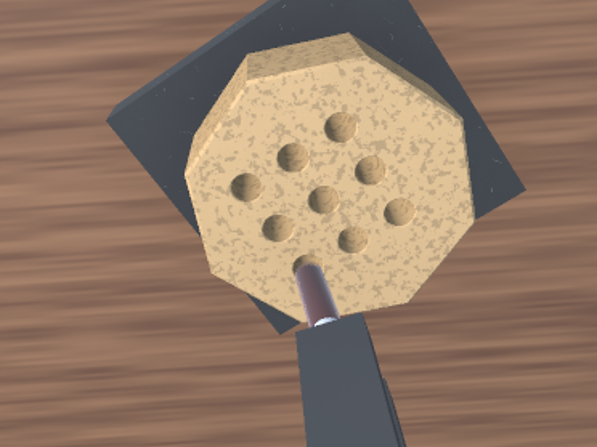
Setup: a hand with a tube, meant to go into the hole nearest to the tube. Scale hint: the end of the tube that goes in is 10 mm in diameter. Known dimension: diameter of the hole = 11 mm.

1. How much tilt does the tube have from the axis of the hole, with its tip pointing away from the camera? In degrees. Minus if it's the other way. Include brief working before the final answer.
Tip at (308, 273)
30 mm back along its center line: (323, 317)
If it were straight, that would be at (317, 328)
The difference has a component of 10.0 px towards the camera
At about 2.74 px/mm, that's 10.0 / 2.74 = 3.6 mm
Its tail end leans asin(3.6 / 30) = 7° that way, so its tip points away from the camera
Answer: 7

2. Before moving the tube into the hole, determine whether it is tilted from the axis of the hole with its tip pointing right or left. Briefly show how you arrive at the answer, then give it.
Tip at (308, 273)
30 mm back along its center line: (323, 317)
If it were straight, that would be at (317, 328)
The difference has a component of 7.7 px right
At about 3.23 px/mm, that's 7.7 / 3.23 = 2.4 mm
Its tail end leans asin(2.4 / 30) = 5° that way, so its tip points left
Answer: left

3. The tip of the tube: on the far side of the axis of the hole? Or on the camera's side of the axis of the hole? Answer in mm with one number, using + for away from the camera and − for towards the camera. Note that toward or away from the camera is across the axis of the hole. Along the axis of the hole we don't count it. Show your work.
Tip at (308, 273), hole at (308, 268)
Gap along the axis ≈ 8.3 mm
Pushed straight in, it lands at (306, 261)
Its miss has a component of 7.5 px towards the camera
Scale that way ≈ 2.37 px/mm
Offset = 7.5 / 2.37 = 3.2 mm
Answer: -3.2

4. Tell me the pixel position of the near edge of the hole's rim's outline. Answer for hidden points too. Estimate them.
(306, 255)

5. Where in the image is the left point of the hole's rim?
(293, 270)

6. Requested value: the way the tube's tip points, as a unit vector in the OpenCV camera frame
[-0.07, -0.16, 0.98]

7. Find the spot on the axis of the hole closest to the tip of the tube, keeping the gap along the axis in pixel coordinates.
(310, 281)
